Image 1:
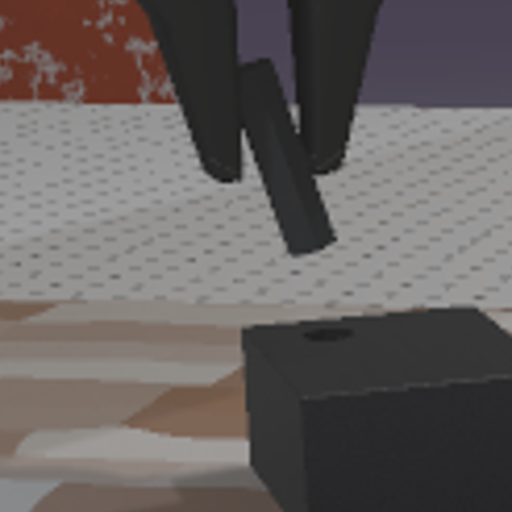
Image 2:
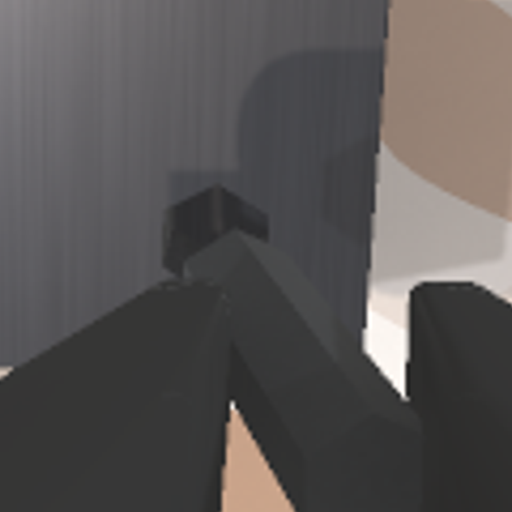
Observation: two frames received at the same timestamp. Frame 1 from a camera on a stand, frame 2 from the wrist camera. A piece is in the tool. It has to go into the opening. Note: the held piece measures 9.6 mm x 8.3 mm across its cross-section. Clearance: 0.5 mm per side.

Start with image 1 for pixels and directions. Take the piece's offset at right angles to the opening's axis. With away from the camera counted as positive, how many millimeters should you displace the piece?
3 mm

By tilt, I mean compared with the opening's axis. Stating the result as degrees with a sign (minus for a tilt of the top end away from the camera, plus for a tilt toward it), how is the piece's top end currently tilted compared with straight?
+3°

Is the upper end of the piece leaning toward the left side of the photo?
Yes

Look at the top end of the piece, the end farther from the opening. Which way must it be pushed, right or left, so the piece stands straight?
Right

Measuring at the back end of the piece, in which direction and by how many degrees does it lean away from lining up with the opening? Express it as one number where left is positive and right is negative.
+16°

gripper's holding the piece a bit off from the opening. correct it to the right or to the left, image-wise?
to the right

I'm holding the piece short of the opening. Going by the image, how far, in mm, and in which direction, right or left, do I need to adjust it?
2 mm, right
